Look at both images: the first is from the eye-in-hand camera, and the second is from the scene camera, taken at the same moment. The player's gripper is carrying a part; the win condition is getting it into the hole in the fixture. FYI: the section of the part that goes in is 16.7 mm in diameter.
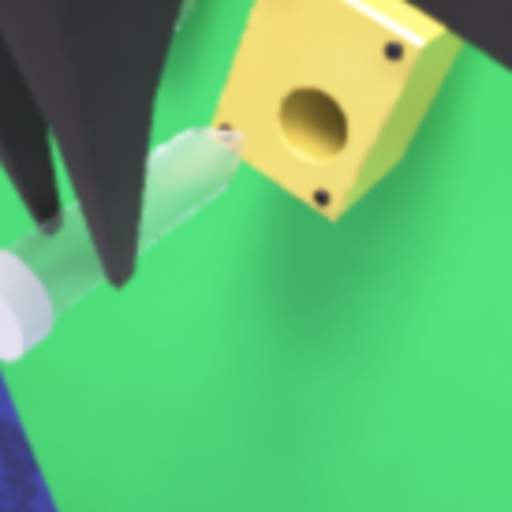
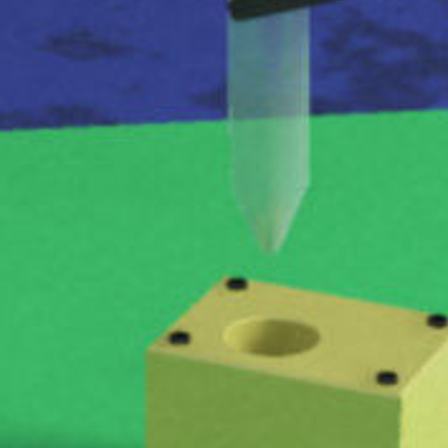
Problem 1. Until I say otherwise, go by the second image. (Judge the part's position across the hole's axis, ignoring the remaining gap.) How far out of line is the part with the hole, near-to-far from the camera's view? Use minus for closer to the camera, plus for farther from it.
+13 mm

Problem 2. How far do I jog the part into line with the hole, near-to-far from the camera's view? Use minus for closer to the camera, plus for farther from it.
-13 mm

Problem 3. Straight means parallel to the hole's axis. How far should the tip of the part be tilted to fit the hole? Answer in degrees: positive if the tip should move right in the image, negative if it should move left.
-2°

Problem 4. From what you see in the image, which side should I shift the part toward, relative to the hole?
The right

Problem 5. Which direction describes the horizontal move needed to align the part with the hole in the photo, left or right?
Right
